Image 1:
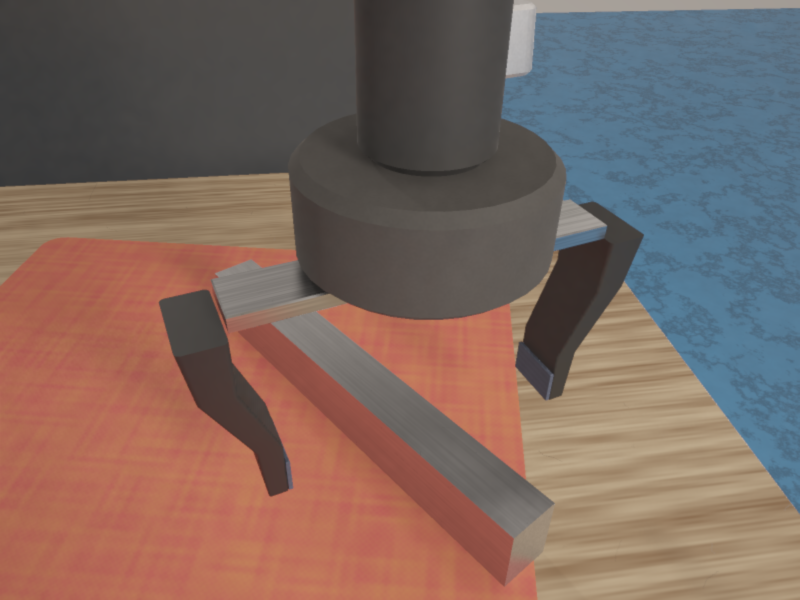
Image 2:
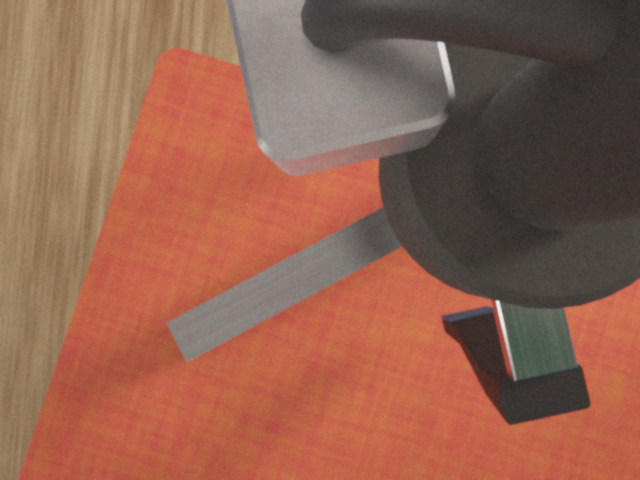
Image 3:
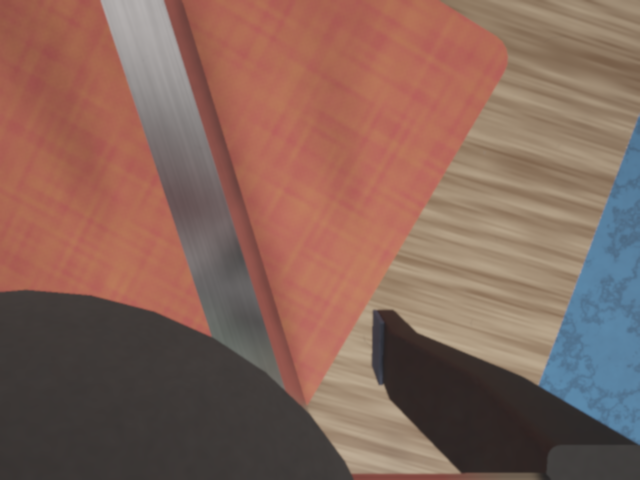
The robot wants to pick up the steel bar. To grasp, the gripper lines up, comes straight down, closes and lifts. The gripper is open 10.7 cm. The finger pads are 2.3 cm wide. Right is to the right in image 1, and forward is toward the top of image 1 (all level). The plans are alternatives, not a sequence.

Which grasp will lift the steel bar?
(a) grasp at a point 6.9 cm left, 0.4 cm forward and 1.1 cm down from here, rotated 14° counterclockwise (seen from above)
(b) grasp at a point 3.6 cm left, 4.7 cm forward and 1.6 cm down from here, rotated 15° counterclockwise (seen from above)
(b)

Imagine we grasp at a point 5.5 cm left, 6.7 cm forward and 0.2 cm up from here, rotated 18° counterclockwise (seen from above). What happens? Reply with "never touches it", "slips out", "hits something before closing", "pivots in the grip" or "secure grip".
never touches it

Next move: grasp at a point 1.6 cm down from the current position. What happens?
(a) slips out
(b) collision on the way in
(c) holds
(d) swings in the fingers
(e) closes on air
d

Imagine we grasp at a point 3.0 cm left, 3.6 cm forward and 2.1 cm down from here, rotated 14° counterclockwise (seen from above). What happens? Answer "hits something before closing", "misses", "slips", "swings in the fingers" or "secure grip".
secure grip

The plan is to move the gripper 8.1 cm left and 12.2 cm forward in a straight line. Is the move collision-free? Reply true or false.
true

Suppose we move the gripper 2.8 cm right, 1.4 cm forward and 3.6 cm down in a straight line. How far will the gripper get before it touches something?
About 4.0 cm
